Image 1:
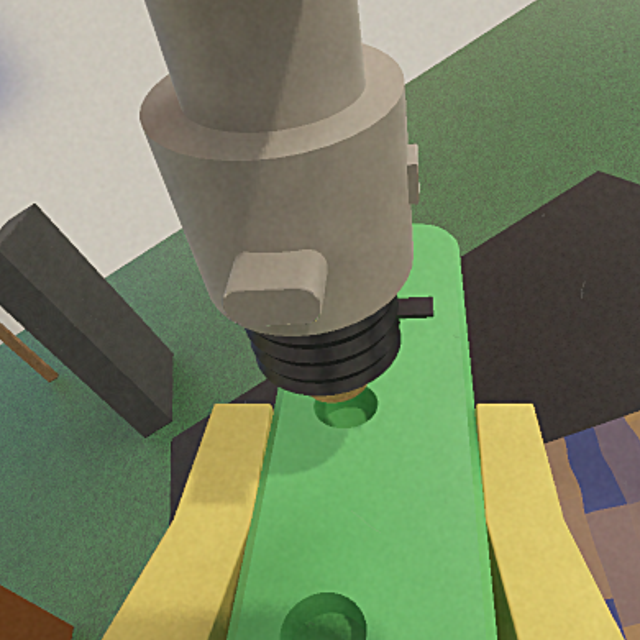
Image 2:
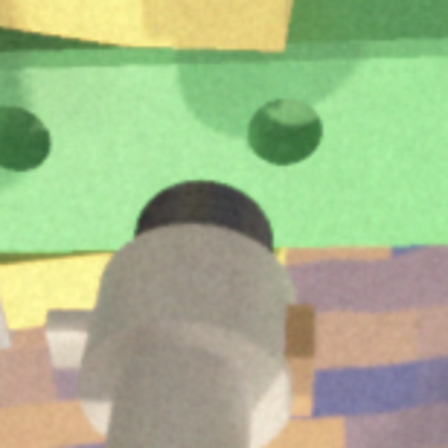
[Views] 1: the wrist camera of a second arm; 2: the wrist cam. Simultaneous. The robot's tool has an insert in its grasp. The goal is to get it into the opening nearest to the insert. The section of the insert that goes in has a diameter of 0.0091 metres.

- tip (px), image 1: (336, 377)
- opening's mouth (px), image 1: (345, 404)
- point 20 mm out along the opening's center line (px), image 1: (333, 301)
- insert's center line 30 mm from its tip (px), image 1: (285, 141)
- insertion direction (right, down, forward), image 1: [0.00, 0.64, 0.77]
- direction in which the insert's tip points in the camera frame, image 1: [0.05, 0.61, 0.79]
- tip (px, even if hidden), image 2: (207, 212)
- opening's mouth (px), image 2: (284, 132)
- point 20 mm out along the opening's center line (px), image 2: (286, 227)
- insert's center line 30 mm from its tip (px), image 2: (187, 371)
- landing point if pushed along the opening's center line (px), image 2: (211, 139)
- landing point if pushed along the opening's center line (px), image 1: (346, 453)
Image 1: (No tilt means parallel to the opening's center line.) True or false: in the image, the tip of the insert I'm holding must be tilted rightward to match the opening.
False
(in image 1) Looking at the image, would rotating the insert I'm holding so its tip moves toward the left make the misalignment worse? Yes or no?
No
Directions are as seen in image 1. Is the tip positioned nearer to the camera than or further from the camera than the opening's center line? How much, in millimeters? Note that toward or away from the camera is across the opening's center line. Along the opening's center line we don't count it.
nearer, 10.2 mm
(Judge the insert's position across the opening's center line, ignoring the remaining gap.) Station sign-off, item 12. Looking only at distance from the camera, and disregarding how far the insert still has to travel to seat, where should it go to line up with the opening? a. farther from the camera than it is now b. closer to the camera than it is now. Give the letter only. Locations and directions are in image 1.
a
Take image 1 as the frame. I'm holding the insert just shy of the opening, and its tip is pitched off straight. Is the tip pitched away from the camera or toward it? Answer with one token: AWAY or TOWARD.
AWAY
